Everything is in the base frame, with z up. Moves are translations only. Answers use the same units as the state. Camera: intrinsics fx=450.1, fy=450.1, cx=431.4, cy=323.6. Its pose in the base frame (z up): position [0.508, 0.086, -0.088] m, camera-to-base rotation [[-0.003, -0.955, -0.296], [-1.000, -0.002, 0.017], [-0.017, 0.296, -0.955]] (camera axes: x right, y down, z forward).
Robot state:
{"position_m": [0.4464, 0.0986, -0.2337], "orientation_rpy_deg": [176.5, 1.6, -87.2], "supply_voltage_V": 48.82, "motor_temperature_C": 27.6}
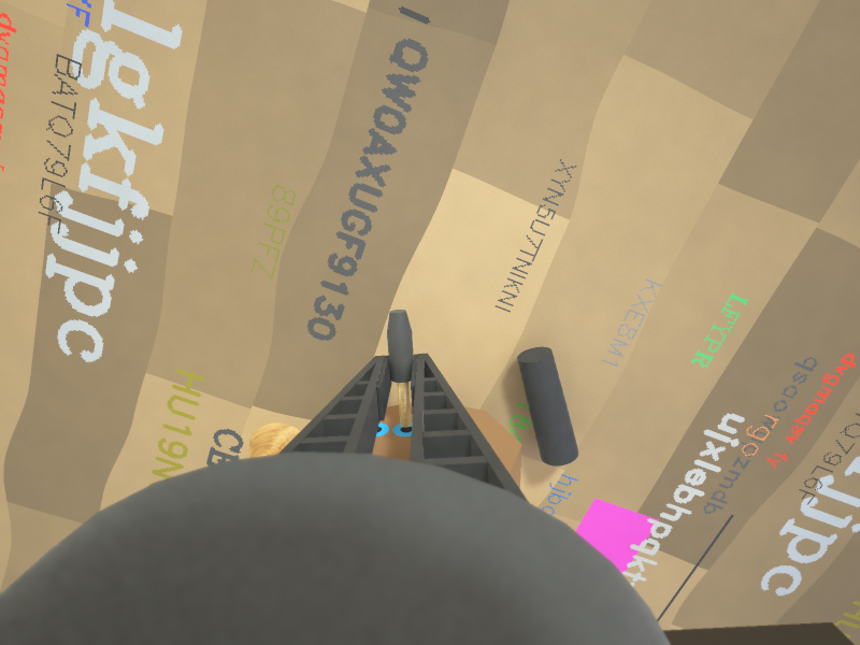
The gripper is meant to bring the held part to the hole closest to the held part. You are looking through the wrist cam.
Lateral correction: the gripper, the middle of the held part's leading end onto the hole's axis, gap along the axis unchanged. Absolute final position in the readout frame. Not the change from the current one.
[0.4464, 0.0987, -0.2353]

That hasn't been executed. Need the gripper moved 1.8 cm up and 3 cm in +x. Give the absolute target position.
[0.4764, 0.0986, -0.2157]

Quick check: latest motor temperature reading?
27.6 C
